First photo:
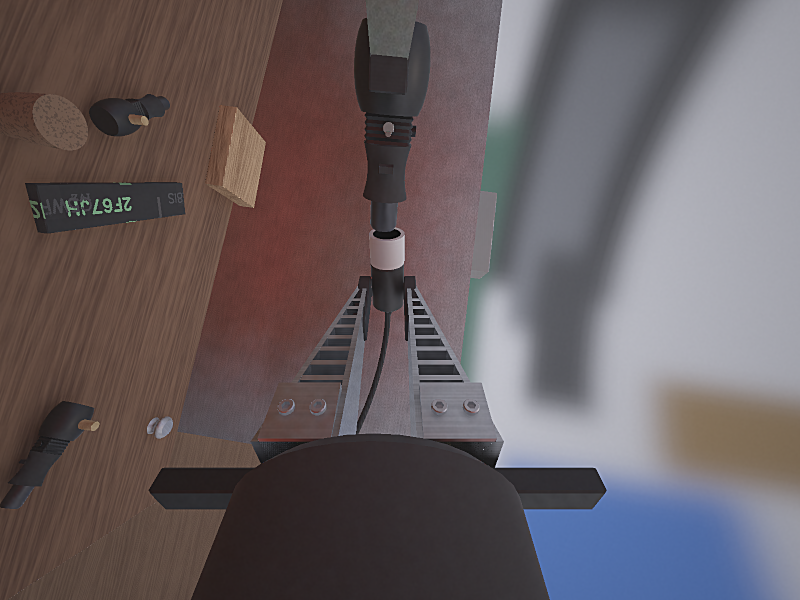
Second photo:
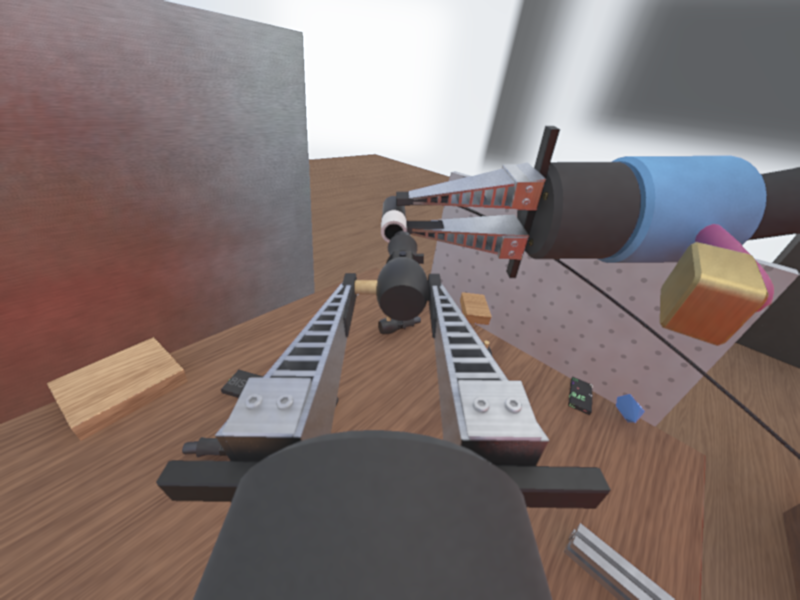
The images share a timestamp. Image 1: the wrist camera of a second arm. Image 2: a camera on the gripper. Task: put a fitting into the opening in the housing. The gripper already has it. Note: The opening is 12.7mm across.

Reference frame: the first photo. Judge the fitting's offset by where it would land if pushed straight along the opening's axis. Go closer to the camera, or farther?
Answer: Farther.

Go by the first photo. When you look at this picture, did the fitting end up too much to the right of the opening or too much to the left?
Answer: left

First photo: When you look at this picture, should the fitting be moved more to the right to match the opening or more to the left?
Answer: right

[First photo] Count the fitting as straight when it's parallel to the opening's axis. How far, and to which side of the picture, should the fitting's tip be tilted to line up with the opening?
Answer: 5° to the right

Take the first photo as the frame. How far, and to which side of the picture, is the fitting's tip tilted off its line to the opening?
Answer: 5° to the left
